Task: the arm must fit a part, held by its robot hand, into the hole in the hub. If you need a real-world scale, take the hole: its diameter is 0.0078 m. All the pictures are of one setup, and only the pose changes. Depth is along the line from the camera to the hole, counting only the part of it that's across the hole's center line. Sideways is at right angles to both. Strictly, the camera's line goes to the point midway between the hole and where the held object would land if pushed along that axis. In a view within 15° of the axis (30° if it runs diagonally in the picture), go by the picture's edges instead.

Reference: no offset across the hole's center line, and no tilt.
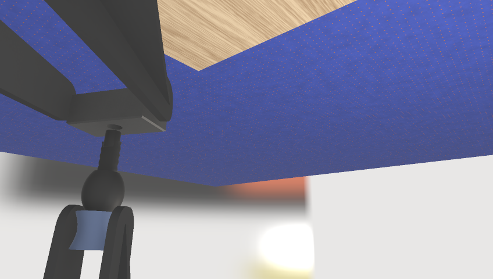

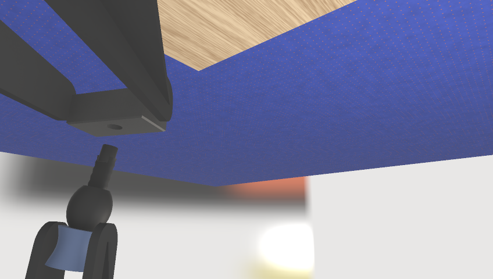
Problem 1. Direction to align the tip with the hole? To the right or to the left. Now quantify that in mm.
right, 0.2 mm

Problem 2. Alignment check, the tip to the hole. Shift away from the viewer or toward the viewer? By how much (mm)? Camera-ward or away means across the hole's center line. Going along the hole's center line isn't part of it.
away, 1.5 mm

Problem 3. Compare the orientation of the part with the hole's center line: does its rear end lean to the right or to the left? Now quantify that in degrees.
left, 8°

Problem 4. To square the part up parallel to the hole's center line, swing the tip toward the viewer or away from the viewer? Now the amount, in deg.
away, 4°

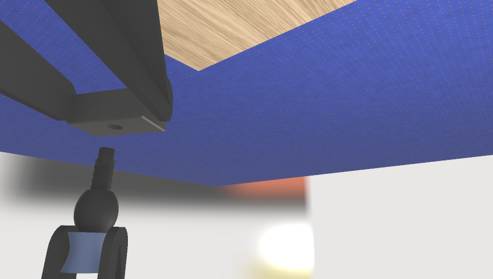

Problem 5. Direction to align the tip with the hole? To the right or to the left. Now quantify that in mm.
right, 1.5 mm

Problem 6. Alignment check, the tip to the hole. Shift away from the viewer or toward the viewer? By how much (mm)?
toward, 0.8 mm

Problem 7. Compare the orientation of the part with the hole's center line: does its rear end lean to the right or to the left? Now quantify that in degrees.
0°

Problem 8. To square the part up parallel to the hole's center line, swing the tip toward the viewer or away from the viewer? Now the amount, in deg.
0°

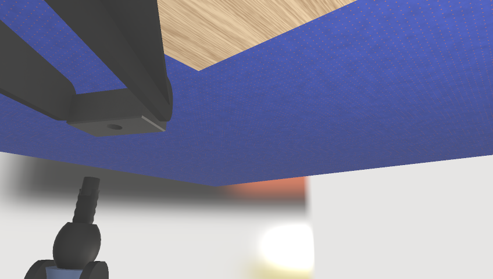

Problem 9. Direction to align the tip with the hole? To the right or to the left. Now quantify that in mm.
right, 5.9 mm

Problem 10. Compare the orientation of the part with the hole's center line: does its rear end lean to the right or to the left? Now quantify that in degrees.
left, 2°

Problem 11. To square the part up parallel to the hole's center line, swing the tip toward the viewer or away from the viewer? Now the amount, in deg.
away, 1°

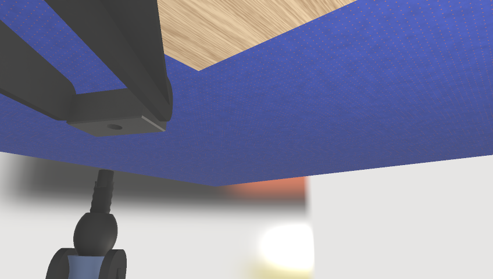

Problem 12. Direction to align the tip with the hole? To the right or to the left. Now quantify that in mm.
right, 0.2 mm

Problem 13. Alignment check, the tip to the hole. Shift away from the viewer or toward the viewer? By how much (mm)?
toward, 6.1 mm

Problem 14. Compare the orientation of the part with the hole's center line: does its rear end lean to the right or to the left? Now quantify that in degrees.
0°

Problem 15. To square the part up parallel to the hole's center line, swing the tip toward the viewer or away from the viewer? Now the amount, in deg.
0°

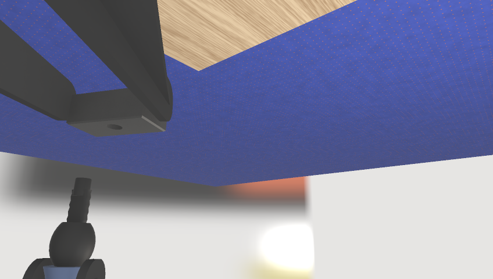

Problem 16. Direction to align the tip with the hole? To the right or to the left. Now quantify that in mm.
right, 9.6 mm

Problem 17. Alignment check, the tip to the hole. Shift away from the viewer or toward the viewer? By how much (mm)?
toward, 8.6 mm

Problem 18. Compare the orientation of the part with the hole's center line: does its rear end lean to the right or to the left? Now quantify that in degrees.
right, 1°

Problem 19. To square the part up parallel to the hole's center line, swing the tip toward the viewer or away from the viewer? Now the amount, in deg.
away, 1°

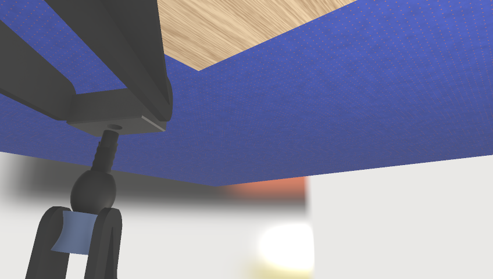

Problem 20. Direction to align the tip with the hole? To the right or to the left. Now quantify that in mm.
right, 0.9 mm

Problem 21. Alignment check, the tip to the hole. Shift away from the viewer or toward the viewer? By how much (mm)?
away, 3.4 mm

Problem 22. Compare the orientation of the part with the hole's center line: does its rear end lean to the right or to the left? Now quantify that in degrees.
left, 6°

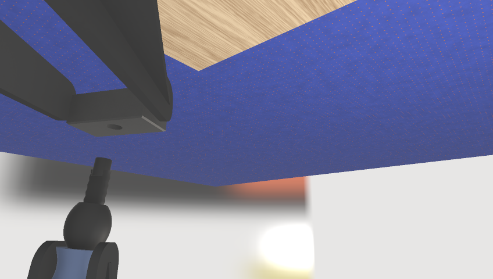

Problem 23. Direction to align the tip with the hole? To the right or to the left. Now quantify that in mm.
right, 2.2 mm

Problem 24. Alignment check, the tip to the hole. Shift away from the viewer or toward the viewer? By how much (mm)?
away, 6.3 mm

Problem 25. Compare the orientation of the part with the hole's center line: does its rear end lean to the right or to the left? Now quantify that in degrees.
left, 3°

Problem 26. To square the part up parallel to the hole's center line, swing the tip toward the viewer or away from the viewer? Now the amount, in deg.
away, 2°
